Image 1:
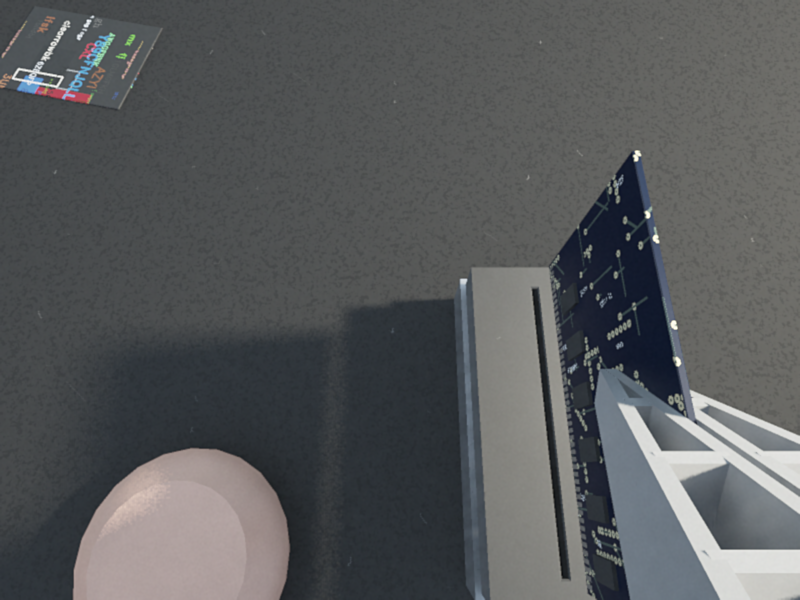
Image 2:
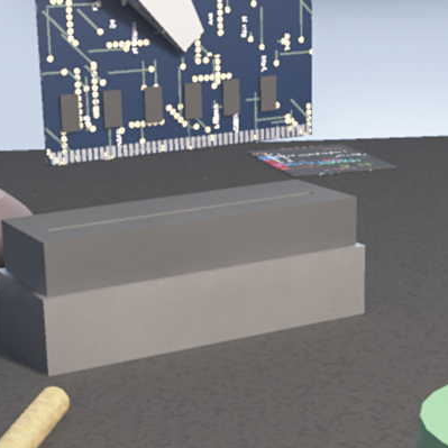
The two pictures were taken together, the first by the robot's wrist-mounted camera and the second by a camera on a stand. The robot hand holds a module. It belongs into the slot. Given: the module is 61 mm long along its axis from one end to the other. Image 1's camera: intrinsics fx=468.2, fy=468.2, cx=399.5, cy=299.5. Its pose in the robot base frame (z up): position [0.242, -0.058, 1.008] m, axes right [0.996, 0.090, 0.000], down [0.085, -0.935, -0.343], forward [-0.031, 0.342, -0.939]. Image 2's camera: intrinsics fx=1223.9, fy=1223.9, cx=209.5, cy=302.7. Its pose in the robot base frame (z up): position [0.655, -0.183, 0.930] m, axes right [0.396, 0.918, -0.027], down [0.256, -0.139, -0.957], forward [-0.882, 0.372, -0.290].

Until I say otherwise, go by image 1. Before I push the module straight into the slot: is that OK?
Yes. It's lined up and straight, so guide it straight in.
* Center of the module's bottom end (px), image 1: x=568, y=411
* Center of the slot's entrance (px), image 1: x=548, y=418
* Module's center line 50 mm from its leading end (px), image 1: x=651, y=381
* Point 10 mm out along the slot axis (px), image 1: x=557, y=415
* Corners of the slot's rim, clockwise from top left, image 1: x=532, y=292, x=538, y=292, x=568, y=572, x=561, y=572
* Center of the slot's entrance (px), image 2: x=187, y=210
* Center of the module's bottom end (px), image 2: x=186, y=149
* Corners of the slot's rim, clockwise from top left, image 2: x=54, y=228, x=305, y=192, x=308, y=194, x=56, y=230
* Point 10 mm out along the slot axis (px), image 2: x=186, y=180
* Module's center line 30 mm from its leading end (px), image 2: x=183, y=55
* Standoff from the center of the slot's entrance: 20.1 mm
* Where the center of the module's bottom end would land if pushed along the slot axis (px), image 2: x=188, y=210
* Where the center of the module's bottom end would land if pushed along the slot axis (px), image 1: x=548, y=418
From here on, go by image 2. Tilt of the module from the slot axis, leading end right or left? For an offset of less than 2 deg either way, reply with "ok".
ok
